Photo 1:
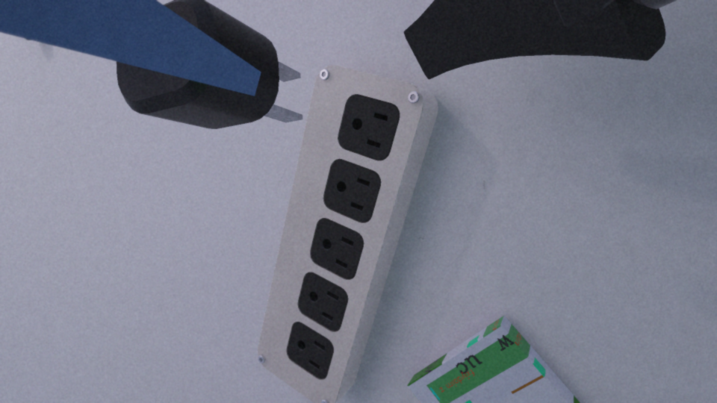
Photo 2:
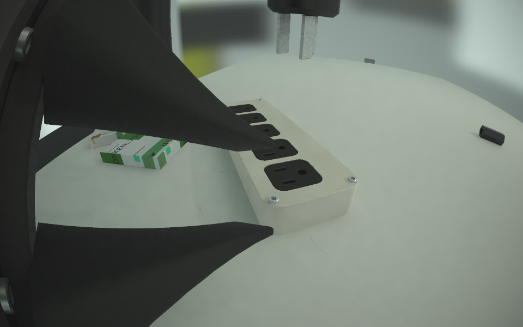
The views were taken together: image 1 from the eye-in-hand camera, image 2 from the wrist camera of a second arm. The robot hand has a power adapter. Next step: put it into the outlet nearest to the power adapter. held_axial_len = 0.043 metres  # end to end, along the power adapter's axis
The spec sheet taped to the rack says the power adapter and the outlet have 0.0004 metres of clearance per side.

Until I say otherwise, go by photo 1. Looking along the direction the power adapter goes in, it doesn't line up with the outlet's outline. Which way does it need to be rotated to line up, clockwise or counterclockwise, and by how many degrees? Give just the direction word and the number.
clockwise 24
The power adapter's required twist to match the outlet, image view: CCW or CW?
CW
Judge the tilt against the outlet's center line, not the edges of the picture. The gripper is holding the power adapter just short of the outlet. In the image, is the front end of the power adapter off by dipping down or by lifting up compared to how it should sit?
down
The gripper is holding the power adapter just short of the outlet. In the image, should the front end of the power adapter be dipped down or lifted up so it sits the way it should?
up
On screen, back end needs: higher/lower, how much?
Lower, 8°
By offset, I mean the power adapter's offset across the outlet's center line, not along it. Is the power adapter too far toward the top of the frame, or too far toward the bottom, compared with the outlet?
Too far toward the top
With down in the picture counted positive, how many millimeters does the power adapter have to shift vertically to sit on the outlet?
5 mm
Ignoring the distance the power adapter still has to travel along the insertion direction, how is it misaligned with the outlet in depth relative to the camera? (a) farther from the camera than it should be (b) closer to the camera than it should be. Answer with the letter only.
b
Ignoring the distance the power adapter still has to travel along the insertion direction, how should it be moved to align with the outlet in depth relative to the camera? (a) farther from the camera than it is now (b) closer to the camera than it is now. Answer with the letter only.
a
